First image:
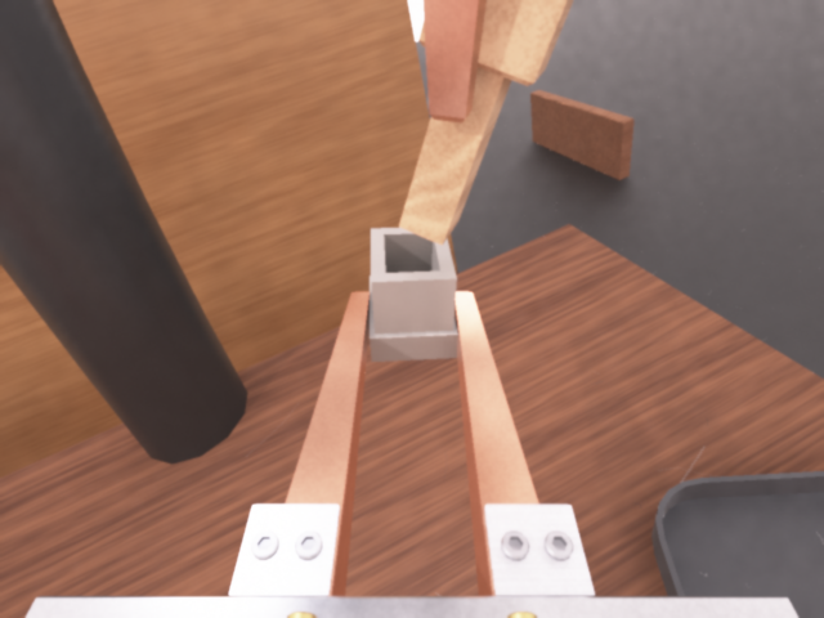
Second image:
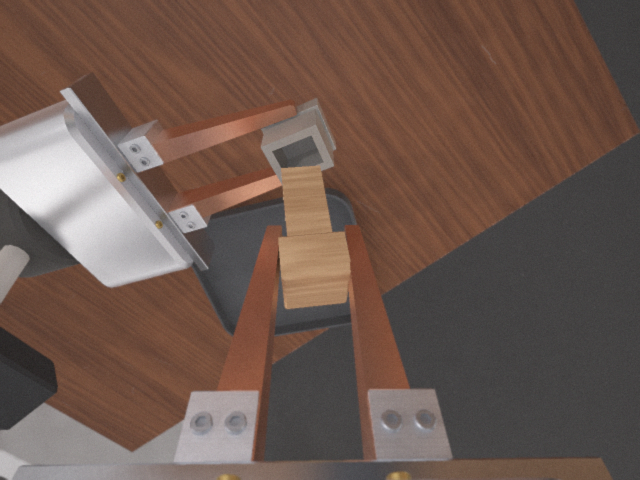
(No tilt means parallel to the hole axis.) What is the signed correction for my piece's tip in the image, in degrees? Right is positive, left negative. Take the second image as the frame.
8°

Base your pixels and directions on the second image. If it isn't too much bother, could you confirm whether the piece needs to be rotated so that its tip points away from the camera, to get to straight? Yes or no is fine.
Yes

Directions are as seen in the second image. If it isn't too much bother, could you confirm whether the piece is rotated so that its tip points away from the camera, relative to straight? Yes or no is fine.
No

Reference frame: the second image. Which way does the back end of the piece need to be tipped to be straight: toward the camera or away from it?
The back end needs to be tipped toward the camera.

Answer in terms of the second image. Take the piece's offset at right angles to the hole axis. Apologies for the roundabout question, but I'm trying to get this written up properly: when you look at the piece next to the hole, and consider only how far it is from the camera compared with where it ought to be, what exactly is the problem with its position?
It's too far from the camera

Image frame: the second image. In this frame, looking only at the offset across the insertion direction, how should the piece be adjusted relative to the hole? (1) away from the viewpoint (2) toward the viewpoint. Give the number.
2

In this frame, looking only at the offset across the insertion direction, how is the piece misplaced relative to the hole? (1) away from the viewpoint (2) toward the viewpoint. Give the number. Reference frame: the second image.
1

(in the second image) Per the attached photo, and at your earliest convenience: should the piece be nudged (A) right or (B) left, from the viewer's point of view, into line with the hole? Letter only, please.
B

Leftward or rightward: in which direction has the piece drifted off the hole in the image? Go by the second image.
Rightward

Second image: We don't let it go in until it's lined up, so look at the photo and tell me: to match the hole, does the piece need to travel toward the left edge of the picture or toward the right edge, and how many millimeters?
Toward the left edge, 1.8 mm

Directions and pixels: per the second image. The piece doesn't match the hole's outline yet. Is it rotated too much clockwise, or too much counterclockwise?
It's rotated too much clockwise.

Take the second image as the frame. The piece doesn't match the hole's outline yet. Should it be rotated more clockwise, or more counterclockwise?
It should be rotated more counterclockwise.
